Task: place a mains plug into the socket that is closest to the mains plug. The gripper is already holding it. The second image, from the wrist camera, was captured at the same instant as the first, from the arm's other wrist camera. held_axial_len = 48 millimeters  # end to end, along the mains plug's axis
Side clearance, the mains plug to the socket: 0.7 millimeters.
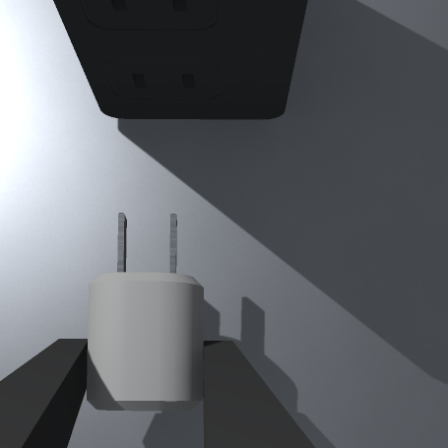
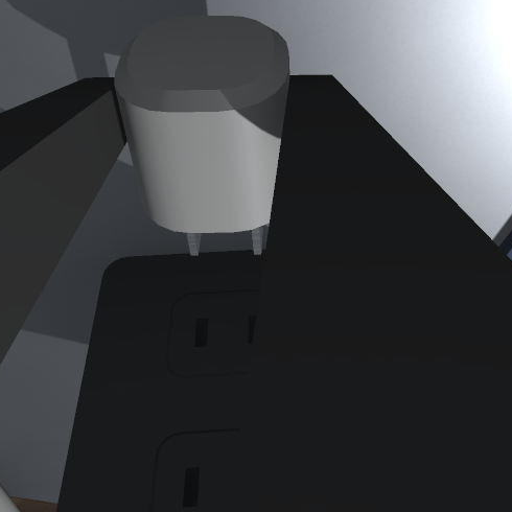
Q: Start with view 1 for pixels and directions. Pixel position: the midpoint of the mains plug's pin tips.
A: (148, 215)

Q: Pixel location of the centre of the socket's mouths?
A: (164, 80)

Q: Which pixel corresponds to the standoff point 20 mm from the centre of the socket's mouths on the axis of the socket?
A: (162, 156)

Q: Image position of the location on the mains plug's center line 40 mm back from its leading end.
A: (145, 376)

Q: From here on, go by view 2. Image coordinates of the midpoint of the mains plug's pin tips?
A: (227, 244)

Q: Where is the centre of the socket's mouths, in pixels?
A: (228, 330)

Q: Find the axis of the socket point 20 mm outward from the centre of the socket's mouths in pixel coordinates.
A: (220, 280)

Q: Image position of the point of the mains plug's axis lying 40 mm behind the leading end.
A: (207, 89)

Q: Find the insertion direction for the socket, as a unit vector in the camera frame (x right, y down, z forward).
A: [0.00, 0.76, 0.65]

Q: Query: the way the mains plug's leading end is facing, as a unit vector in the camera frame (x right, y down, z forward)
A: [0.00, 0.77, 0.63]

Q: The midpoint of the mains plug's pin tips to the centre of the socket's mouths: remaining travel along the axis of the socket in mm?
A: 36.4 mm

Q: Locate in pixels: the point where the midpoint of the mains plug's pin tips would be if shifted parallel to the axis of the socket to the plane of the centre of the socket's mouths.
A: (240, 341)

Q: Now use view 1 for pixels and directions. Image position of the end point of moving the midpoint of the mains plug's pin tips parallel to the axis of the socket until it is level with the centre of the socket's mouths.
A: (150, 74)

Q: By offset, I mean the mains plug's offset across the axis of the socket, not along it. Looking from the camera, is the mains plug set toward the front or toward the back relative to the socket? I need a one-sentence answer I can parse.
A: It is set toward the front.

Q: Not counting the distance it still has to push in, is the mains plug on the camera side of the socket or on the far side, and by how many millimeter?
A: On the camera side, 2.8 mm.

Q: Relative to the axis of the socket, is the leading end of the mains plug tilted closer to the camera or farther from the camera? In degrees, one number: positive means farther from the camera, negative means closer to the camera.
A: -1

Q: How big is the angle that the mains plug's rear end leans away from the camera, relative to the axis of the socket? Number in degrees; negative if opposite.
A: 1

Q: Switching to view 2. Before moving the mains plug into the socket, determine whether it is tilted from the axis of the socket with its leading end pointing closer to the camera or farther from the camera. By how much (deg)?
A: closer, 1°
